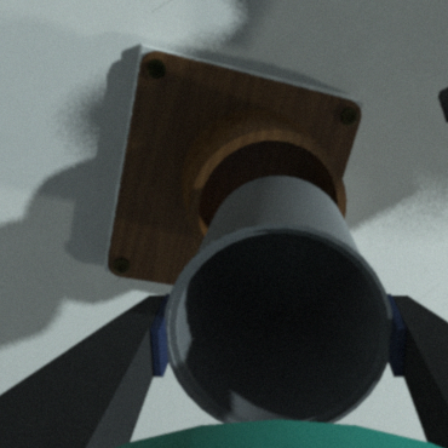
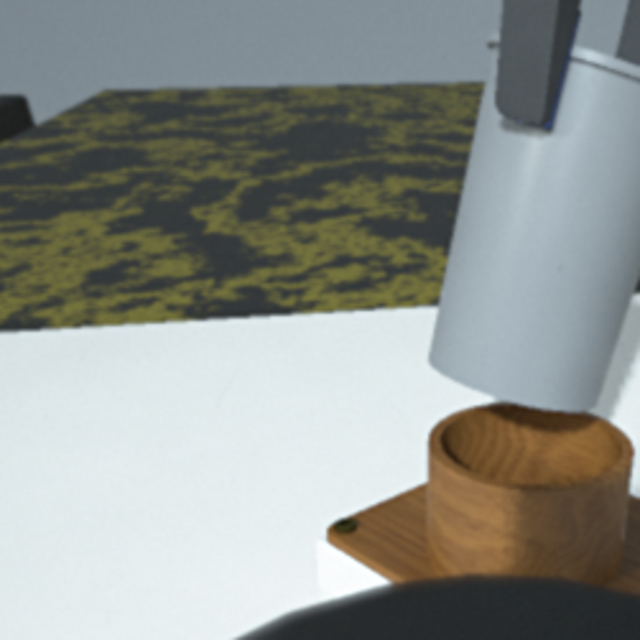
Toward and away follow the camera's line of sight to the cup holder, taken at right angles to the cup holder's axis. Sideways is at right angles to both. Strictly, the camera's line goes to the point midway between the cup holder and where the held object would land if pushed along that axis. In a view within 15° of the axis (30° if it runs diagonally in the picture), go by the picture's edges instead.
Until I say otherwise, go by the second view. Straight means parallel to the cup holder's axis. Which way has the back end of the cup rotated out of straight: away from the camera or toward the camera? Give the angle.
Away from the camera, 7°

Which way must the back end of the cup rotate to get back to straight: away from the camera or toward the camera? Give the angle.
Toward the camera, 7°

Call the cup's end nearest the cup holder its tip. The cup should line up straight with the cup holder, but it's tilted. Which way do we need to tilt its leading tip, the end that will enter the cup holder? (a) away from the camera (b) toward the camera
a

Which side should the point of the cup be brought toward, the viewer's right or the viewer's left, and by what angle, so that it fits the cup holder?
The viewer's right, 11°

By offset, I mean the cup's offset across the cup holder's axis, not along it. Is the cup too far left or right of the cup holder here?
left

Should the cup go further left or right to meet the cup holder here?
right

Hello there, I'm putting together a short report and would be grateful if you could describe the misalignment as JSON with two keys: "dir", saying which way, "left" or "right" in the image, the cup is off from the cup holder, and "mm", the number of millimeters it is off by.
{"dir": "left", "mm": 5.6}

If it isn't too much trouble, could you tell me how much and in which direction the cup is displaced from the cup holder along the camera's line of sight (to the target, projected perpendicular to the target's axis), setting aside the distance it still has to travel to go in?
2.7 mm away from the camera

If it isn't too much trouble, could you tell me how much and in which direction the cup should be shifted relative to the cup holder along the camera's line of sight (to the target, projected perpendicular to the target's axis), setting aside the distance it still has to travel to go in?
2.7 mm toward the camera

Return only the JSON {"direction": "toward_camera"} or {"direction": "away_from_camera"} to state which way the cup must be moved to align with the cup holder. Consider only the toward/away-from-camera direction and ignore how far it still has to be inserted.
{"direction": "toward_camera"}
